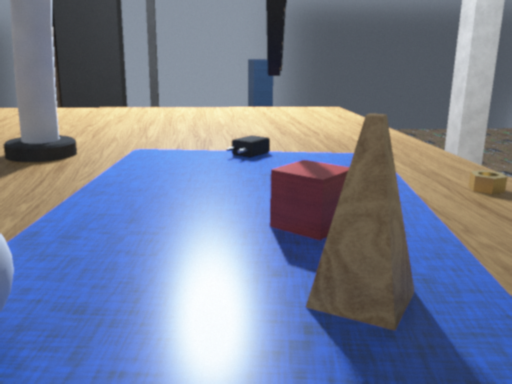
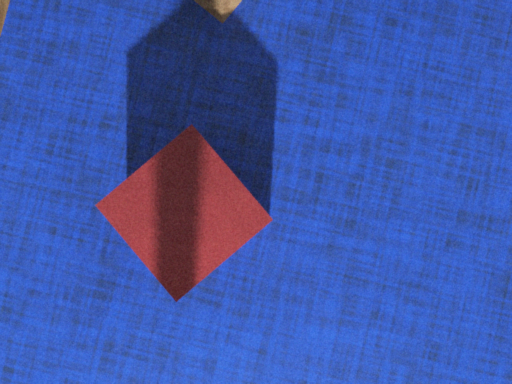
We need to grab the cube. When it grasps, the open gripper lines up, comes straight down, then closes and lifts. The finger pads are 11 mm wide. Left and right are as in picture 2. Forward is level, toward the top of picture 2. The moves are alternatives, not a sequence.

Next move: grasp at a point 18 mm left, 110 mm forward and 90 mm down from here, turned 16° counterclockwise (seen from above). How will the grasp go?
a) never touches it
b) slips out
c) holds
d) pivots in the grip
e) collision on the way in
b

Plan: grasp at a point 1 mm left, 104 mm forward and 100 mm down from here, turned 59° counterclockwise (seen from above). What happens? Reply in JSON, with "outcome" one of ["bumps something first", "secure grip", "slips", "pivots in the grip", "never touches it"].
{"outcome": "secure grip"}

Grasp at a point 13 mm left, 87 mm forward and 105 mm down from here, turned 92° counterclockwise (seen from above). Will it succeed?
No

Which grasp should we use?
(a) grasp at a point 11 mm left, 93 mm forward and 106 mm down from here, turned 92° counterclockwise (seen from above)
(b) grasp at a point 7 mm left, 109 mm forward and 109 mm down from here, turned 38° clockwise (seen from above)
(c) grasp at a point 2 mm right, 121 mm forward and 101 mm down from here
(b)

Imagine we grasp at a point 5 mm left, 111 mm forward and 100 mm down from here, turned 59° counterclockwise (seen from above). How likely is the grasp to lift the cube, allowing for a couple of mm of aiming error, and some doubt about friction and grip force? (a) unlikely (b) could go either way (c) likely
c

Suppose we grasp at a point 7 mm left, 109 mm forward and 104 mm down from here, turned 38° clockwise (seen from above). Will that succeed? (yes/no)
yes

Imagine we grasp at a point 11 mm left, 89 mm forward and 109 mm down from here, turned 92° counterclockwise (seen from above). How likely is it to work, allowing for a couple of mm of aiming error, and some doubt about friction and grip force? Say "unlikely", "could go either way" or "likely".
unlikely

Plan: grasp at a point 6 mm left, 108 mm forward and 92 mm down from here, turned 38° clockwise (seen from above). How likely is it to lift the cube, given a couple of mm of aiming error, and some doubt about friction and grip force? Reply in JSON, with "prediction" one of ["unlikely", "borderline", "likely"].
{"prediction": "likely"}
